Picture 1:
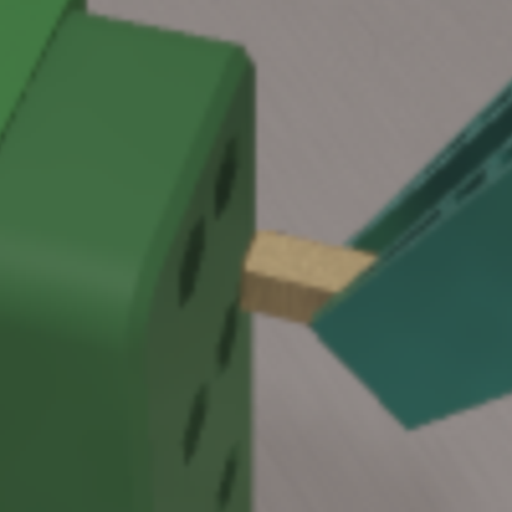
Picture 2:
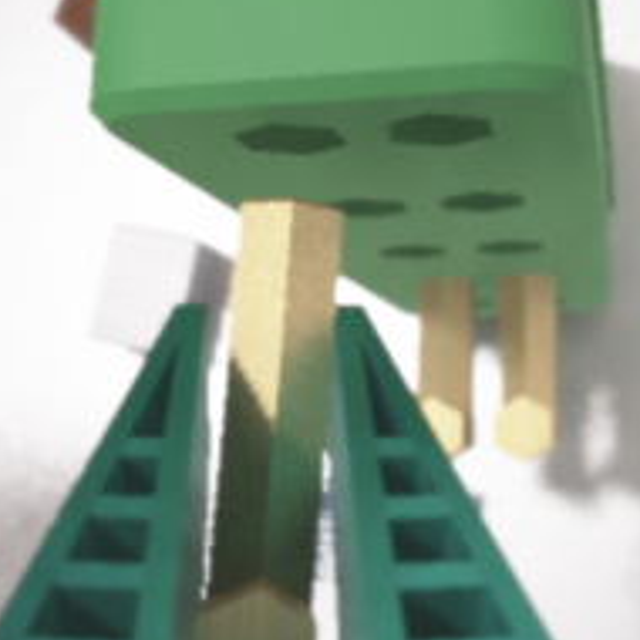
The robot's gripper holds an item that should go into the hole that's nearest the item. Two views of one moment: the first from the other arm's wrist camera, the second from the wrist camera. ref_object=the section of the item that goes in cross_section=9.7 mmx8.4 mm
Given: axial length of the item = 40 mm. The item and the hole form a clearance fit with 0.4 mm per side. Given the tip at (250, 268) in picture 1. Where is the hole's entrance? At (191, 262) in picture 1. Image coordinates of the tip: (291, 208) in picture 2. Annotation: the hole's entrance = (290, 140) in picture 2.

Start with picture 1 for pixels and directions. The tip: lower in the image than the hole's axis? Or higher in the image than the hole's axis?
higher
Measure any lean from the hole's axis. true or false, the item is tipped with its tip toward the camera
false
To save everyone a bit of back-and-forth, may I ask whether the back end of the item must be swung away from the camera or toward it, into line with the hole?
Away
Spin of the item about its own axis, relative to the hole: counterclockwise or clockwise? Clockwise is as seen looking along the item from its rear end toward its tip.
clockwise
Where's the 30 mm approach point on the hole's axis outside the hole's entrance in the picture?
(472, 327)
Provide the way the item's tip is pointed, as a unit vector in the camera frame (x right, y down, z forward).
[-0.94, -0.20, 0.29]
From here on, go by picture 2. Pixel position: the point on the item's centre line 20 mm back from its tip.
(272, 446)
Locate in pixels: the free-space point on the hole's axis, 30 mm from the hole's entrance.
(280, 491)
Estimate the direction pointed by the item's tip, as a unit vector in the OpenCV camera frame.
[0.08, -0.92, 0.39]
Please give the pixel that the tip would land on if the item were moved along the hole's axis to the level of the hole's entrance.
(293, 137)
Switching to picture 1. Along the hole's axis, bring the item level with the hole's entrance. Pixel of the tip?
(192, 255)
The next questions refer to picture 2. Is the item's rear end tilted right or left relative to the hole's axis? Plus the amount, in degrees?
3° left
